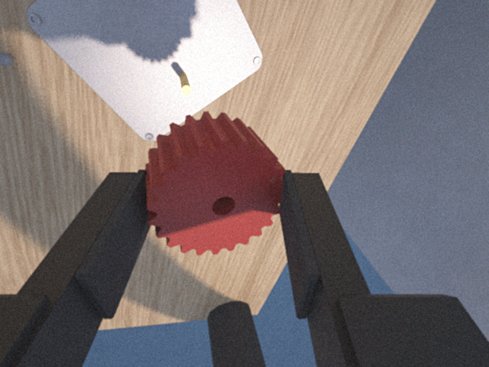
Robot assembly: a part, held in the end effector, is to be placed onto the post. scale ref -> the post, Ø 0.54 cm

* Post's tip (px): (186,90)
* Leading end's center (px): (208,168)
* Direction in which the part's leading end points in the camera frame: [-0.32, -0.56, 0.76]
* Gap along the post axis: 87 mm
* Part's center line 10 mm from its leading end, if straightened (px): (213,188)
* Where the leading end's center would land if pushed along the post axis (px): (187,88)
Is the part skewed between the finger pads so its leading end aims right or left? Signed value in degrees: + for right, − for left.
-19
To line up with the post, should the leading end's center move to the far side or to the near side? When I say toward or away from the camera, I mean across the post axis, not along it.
Far side
